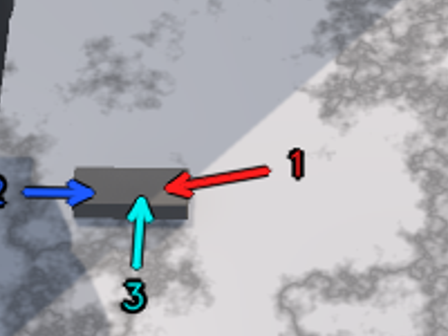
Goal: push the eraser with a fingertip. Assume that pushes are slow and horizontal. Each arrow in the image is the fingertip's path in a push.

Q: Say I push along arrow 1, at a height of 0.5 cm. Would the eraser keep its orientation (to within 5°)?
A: Yes
